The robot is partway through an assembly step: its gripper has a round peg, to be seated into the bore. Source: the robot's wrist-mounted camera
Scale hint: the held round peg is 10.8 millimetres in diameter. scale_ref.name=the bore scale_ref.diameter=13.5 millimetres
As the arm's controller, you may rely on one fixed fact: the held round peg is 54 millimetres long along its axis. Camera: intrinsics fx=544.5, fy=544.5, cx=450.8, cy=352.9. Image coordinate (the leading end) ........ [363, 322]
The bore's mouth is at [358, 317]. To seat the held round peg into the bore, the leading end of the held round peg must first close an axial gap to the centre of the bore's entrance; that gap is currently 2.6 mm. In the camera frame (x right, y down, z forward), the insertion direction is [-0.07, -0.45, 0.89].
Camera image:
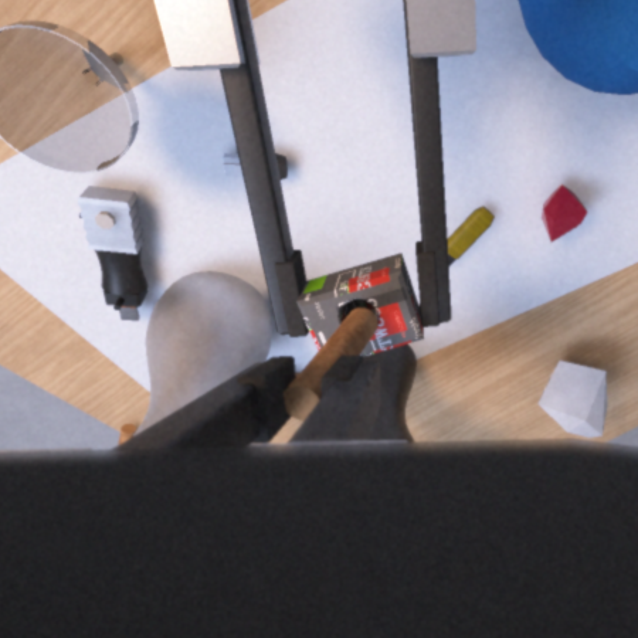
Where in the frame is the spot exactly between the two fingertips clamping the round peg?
[318, 383]
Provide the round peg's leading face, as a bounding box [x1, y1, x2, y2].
[348, 308, 378, 336]
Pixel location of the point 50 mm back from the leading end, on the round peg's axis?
[306, 396]
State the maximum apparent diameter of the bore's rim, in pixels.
39 px
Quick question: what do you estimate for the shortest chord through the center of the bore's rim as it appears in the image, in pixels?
35 px
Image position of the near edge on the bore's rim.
[362, 299]
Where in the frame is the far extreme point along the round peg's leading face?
[360, 335]
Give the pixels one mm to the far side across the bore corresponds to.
2.6
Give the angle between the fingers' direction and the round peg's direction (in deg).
21.0°
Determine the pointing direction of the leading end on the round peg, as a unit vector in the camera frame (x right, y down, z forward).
[0.16, -0.45, 0.88]
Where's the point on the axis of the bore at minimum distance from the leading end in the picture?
[358, 320]
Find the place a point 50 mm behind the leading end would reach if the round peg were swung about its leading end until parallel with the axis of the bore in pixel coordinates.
[349, 397]
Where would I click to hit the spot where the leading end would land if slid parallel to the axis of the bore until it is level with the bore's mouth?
[363, 319]
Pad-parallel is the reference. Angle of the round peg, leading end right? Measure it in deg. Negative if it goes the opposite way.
11.9
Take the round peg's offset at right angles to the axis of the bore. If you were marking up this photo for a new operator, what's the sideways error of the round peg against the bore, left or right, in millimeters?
Right, 1.7 mm
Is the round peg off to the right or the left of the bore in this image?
The right
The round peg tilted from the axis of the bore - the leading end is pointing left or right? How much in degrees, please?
Right, 13.0°
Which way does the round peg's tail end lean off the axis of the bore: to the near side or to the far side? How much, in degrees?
Far side, 3.3°
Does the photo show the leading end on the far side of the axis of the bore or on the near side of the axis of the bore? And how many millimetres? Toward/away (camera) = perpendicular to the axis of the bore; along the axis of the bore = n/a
Far side, 0.4 mm
